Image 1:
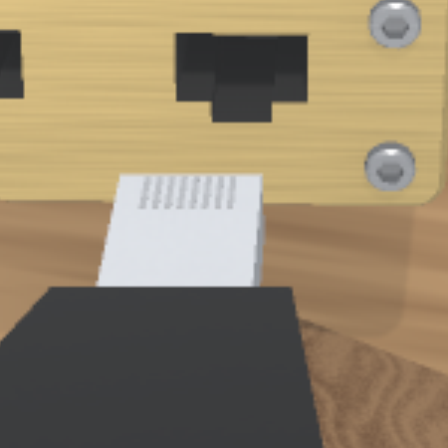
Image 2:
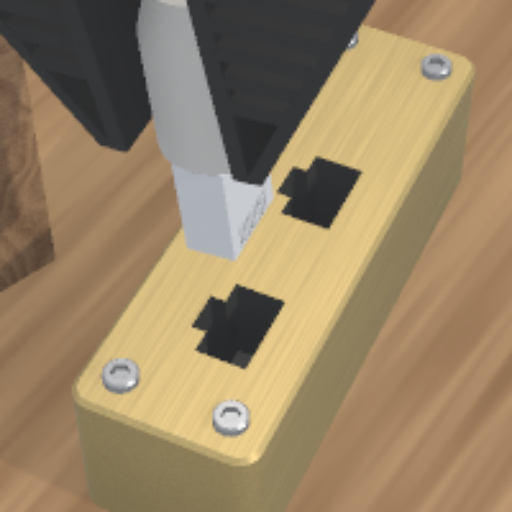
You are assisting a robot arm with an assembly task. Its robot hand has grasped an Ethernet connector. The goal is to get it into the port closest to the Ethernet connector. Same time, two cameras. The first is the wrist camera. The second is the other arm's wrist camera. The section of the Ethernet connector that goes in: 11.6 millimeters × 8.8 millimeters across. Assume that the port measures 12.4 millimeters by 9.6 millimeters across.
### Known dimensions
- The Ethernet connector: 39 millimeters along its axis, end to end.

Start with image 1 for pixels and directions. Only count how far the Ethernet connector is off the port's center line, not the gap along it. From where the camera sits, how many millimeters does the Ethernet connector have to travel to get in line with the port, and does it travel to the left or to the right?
2.5 mm, to the right
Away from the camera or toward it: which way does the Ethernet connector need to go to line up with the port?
toward
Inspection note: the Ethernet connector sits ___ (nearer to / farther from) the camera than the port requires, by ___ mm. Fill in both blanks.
Farther from, 2.8 mm
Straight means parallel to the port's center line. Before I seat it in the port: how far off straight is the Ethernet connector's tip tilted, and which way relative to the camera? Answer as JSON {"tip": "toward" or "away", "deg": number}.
{"tip": "toward", "deg": 6}
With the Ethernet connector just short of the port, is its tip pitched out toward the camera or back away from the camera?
Out toward the camera
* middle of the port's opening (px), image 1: [241, 68]
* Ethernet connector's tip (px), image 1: [193, 203]
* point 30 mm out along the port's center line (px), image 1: [211, 298]
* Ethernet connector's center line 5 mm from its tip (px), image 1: [186, 249]
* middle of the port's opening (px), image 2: [240, 325]
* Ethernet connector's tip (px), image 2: [231, 224]
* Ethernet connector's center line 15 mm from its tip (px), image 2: [217, 136]
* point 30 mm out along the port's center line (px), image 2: [236, 169]
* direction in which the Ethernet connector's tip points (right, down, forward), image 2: [0.05, 0.69, 0.72]
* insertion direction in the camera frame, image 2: [-0.04, 0.66, 0.75]
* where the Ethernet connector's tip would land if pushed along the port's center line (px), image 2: [233, 304]
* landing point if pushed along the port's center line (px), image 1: [211, 90]
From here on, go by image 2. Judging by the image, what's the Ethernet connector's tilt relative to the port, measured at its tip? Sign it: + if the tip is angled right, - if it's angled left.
5°
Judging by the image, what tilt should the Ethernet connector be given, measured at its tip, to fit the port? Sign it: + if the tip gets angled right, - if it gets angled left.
-5°
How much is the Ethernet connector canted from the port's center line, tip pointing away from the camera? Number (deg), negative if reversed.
-3
